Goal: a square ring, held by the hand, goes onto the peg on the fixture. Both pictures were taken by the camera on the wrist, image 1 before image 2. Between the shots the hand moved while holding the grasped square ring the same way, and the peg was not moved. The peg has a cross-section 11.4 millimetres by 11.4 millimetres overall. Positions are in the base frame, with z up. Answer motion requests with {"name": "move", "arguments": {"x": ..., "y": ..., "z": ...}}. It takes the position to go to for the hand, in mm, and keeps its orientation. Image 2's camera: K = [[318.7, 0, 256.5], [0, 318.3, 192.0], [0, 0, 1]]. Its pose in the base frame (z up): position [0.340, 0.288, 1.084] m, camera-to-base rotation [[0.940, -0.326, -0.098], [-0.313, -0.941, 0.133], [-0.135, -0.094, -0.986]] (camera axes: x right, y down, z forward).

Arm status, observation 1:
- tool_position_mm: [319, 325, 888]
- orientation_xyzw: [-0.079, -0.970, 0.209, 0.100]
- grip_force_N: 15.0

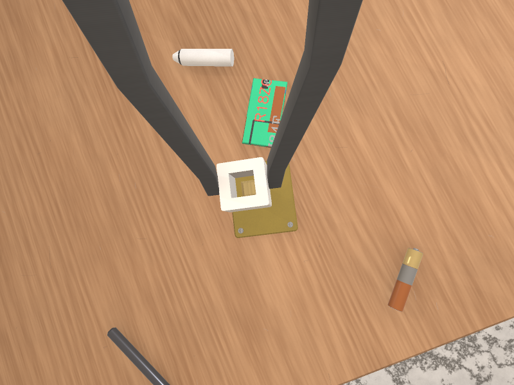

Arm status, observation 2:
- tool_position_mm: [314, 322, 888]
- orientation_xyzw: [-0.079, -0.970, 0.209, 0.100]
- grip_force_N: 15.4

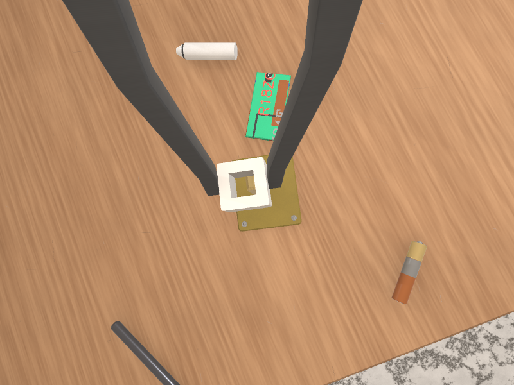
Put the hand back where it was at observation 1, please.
{"name": "move", "arguments": {"x": 319, "y": 325, "z": 888}}
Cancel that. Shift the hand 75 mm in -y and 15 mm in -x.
{"name": "move", "arguments": {"x": 299, "y": 247, "z": 888}}
